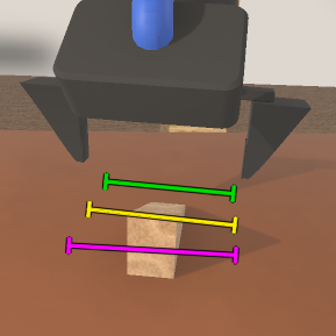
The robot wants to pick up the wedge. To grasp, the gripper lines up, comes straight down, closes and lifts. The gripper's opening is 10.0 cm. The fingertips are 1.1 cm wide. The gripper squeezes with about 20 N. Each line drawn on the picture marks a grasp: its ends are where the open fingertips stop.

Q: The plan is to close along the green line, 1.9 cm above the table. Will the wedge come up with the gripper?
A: No.
